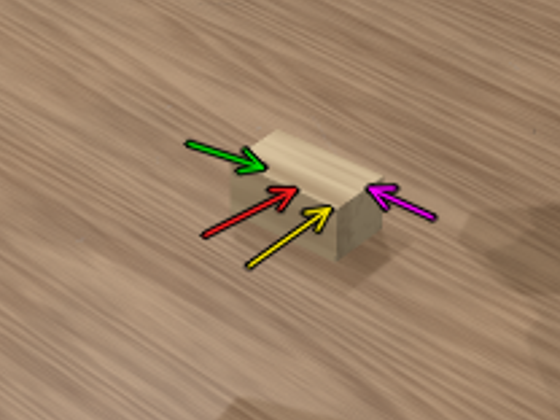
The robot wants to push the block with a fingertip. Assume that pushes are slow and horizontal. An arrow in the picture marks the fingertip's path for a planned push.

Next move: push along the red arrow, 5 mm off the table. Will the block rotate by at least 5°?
Yes

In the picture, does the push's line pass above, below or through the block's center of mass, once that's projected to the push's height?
Above it

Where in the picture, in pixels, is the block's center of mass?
(306, 194)

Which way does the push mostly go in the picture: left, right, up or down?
right

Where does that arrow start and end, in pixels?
From (204, 235) to (294, 190)
